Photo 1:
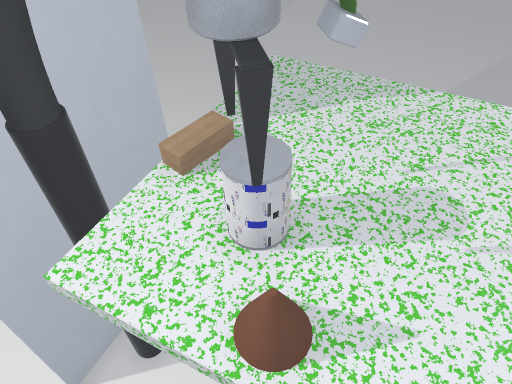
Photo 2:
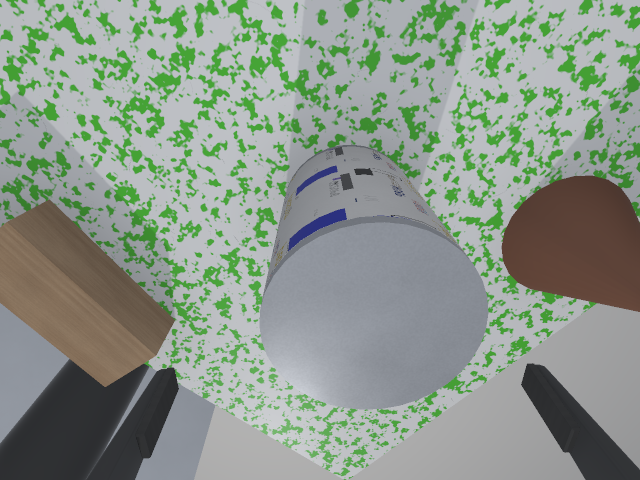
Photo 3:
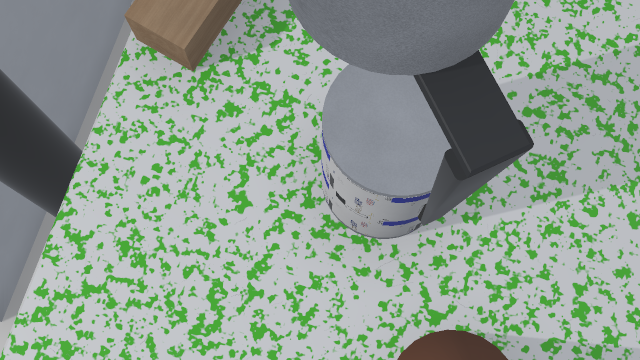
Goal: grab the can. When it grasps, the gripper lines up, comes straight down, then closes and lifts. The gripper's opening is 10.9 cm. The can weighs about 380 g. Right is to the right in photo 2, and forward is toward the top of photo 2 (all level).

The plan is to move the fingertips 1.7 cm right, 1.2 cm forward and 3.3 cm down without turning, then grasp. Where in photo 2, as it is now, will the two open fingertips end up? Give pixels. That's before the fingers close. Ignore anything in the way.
[244, 289] and [531, 286]

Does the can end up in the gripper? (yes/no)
yes

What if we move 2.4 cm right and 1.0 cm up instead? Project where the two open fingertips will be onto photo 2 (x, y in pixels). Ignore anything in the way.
[247, 403] and [621, 399]

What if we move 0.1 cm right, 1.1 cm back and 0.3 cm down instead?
[190, 395] and [515, 391]

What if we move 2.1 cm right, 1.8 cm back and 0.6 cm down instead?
[250, 404] and [562, 400]

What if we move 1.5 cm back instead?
[184, 412] and [512, 408]

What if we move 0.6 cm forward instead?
[174, 362] and [527, 357]

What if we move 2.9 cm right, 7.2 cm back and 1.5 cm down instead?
[282, 478] and [537, 475]

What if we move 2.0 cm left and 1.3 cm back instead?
[123, 408] and [454, 404]
